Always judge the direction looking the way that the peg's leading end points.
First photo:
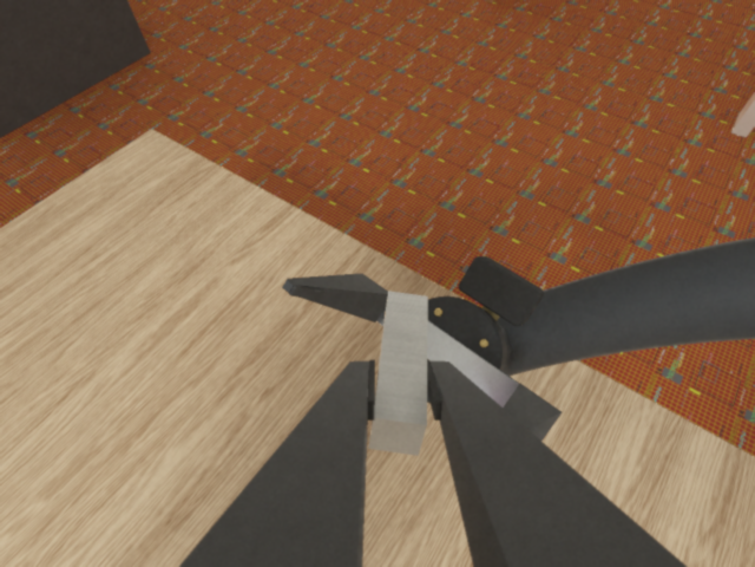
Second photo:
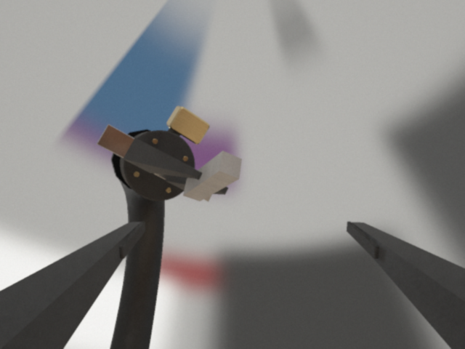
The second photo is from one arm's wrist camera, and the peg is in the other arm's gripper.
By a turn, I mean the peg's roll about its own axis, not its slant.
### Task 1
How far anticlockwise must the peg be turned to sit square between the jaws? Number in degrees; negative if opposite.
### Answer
6
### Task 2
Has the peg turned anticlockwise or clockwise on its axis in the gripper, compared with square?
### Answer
Clockwise
